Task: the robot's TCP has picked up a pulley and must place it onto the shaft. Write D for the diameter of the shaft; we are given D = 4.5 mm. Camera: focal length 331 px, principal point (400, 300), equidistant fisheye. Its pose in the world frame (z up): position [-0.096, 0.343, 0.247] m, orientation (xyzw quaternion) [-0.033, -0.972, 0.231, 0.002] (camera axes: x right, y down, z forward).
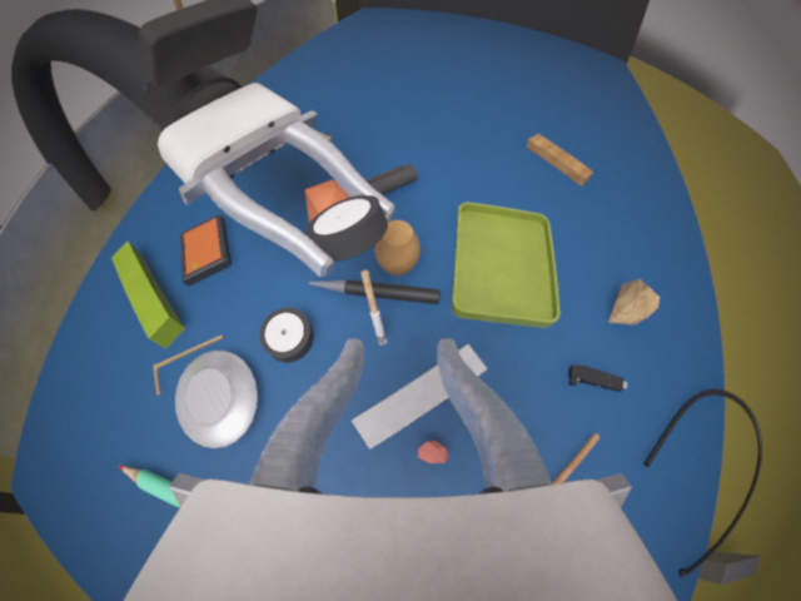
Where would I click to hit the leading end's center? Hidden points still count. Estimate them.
(351, 237)
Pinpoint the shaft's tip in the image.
(364, 273)
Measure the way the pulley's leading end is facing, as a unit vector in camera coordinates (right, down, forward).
[0.31, 0.69, 0.65]
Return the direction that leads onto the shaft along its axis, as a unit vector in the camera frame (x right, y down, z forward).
[0.10, 0.63, 0.77]
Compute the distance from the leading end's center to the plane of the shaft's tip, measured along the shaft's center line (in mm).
30.5 mm
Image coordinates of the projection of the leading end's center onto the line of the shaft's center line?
(355, 234)
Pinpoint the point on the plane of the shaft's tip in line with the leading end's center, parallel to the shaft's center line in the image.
(361, 275)
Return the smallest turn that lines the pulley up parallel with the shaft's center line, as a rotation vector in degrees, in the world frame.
[-8, -12, -2]
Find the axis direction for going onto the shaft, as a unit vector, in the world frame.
[-0.07, 0.22, -0.97]
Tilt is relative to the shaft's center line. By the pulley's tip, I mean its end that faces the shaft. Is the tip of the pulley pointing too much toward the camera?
Yes
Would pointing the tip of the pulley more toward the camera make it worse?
Yes
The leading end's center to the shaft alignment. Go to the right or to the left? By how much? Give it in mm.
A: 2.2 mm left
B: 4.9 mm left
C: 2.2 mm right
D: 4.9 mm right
C
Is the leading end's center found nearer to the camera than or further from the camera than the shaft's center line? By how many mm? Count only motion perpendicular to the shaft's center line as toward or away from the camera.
Nearer, 1.3 mm
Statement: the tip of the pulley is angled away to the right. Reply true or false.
true
